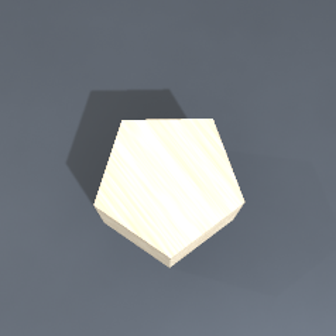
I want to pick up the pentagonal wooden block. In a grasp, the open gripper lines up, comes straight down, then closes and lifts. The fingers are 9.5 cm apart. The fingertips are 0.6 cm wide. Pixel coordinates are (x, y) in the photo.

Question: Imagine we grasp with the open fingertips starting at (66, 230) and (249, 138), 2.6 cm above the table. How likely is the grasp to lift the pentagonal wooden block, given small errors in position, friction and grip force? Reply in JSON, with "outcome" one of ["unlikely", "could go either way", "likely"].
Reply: {"outcome": "likely"}
